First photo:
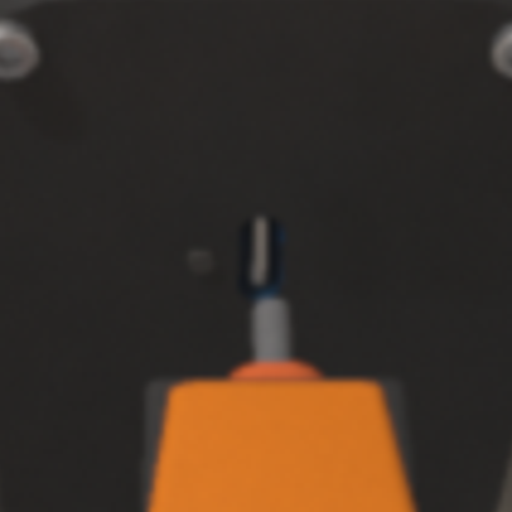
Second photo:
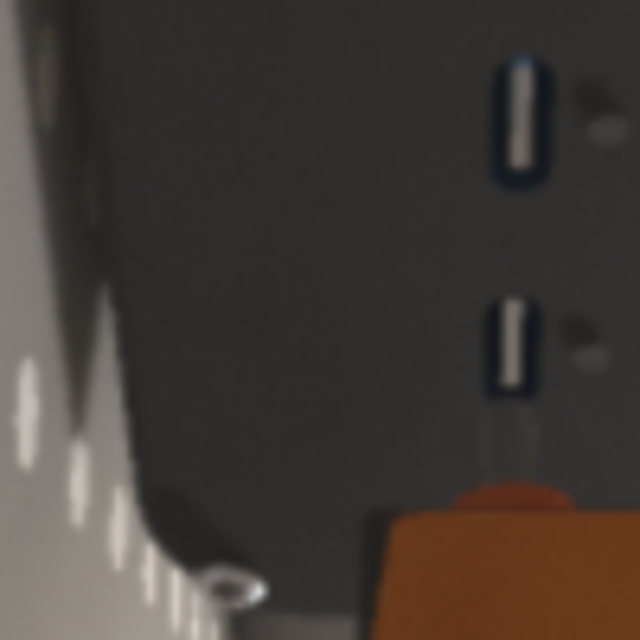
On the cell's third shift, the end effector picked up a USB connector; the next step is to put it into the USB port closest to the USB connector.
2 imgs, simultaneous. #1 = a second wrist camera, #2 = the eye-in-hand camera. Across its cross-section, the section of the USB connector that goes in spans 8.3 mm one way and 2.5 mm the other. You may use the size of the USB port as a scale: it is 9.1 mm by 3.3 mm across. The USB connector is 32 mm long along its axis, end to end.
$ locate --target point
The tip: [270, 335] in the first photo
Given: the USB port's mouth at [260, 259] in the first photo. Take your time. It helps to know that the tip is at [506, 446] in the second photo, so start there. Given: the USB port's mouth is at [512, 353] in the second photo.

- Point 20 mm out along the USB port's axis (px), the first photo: [268, 473]
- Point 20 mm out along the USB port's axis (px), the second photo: [523, 637]
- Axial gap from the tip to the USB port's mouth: 7 mm
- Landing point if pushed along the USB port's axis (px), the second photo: [503, 349]
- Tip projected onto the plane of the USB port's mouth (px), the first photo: [267, 262]
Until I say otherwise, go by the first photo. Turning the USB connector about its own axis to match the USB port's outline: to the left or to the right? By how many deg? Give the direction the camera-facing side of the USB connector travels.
0.0°
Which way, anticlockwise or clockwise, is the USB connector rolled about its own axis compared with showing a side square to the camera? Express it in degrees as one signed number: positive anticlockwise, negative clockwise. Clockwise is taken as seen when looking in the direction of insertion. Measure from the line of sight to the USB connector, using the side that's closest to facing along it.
-3.6
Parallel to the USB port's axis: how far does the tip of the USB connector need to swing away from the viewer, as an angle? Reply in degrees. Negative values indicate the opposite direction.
-0.6
